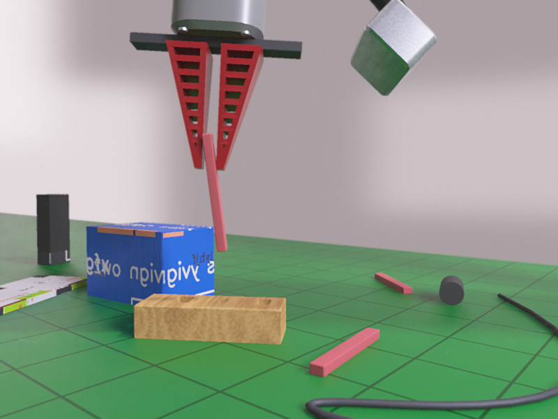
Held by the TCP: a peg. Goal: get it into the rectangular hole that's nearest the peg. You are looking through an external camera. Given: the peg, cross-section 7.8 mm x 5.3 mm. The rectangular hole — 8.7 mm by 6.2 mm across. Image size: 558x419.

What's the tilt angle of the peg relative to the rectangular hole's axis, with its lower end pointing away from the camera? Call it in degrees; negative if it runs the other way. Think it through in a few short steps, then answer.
If it were straight, the peg would be seen about 82° from end-on
It's seen about 75° from end-on
Its rear end leans 82 - 75 = 7° closer to the camera, so its lower end points farther from the camera
Final answer: 7
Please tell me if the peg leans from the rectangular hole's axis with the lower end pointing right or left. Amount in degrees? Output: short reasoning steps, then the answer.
Lower end at [222, 250]
50 mm back along its center line: [211, 166]
If it were straight, that would be at [222, 165]
The difference has a component of 10.8 px left
At about 1.74 px/mm, that's 10.8 / 1.74 = 6.2 mm
Its rear end leans asin(6.2 / 50) = 7° that way, so its lower end points right
Final answer: Right, 7°
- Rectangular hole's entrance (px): [222, 300]
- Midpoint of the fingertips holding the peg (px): [209, 169]
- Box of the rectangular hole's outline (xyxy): [215, 298, 229, 302]
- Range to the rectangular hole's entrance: 29.2 cm
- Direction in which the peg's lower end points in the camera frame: [0.10, 0.97, 0.20]
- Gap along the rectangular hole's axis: 29.8 mm
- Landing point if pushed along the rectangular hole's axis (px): [222, 300]
